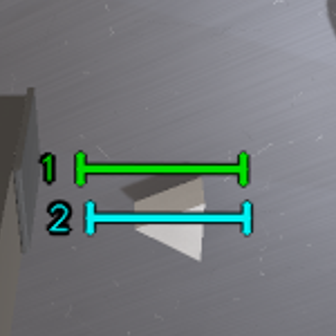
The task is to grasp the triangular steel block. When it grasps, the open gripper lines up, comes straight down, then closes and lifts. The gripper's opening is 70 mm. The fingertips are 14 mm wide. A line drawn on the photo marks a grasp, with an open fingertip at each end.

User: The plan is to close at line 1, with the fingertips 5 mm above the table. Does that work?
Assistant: No
